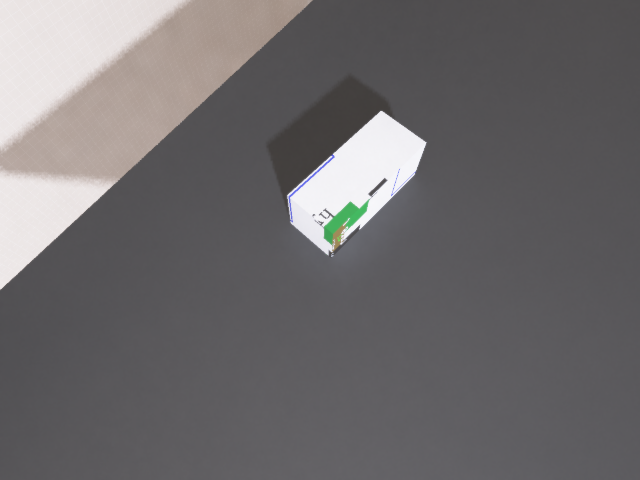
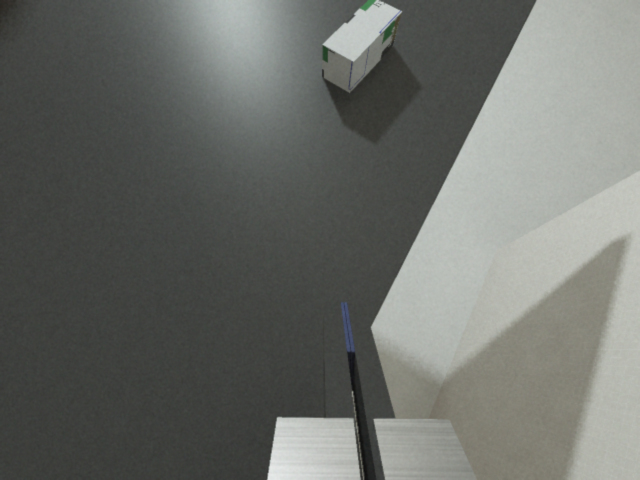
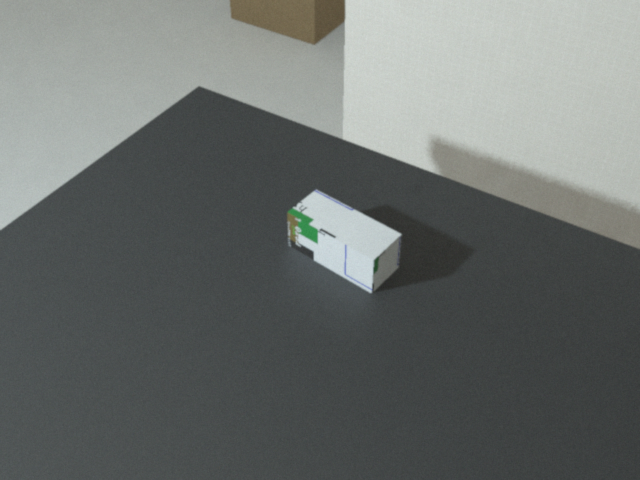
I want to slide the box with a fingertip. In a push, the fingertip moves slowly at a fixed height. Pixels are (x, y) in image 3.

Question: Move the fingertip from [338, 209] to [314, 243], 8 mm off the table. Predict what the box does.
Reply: It slides, and turns counterclockwise by about 25° (seen from above).
